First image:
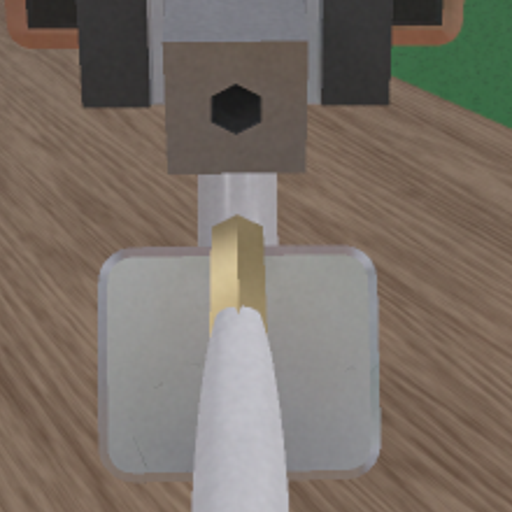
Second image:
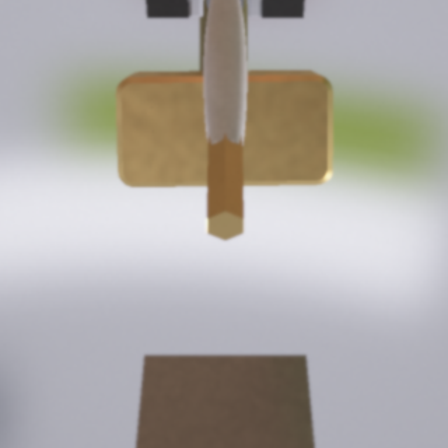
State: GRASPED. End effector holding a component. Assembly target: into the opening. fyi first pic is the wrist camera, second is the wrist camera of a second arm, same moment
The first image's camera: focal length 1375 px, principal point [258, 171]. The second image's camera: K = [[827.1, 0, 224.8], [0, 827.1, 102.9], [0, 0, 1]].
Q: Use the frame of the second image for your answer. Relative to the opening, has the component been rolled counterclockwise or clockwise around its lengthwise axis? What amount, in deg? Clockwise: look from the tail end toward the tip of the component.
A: 0°
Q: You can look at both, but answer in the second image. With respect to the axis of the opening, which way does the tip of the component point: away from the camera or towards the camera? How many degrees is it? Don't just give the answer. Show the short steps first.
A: Tip at [225, 226]
30 mm back along its center line: [225, 68]
If it were straight, that would be at [225, 68]
The difference has a component of 0.0 px towards the camera
At about 6.05 px/mm, that's 0.0 / 6.05 = 0.0 mm
Its tail end leans asin(0.0 / 30) = 0° that way
So: 0°
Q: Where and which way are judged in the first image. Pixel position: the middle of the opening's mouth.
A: [236, 109]
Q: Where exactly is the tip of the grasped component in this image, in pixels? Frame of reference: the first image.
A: [237, 237]
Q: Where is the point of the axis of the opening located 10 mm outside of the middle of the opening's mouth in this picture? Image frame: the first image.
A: [236, 164]
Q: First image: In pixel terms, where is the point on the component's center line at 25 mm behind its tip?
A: [239, 454]
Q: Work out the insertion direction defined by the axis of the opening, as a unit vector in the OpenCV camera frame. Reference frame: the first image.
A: [-0.02, -0.51, 0.86]
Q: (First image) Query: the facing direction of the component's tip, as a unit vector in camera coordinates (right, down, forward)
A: [-0.02, -0.51, 0.86]
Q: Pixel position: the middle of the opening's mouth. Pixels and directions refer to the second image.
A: [225, 404]
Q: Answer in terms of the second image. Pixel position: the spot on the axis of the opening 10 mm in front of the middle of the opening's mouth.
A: [225, 312]
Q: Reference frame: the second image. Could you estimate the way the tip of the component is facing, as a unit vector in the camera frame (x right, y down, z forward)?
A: [0.00, 0.60, -0.80]
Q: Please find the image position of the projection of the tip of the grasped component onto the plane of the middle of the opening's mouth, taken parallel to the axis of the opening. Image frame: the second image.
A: [225, 404]
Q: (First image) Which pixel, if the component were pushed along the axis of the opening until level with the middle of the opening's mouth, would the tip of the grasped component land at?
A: [236, 109]
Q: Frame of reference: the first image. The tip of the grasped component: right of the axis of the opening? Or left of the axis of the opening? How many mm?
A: 0.0 mm
